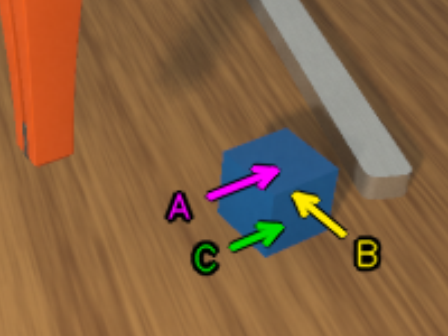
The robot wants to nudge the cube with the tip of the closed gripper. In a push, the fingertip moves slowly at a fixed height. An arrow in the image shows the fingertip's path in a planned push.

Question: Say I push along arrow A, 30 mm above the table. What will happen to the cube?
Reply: It slides along with almost no turn.
